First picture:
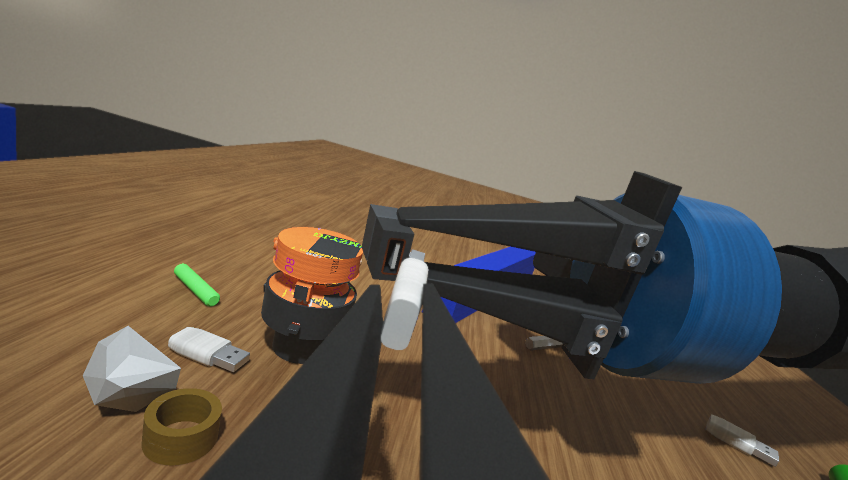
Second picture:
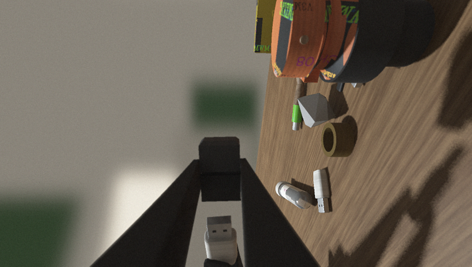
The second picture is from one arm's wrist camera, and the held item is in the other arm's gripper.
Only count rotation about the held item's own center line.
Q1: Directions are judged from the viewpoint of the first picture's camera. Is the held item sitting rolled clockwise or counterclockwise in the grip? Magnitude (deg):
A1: clockwise, 18°
